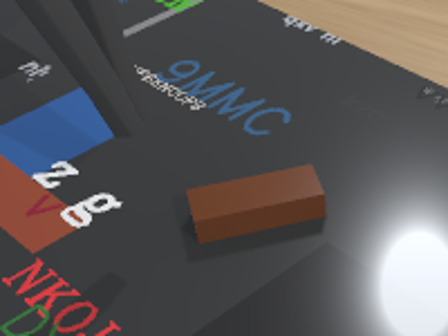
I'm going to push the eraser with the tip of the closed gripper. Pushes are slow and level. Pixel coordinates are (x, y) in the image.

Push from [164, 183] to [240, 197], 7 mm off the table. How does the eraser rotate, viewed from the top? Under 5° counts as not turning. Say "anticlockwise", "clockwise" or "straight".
anticlockwise
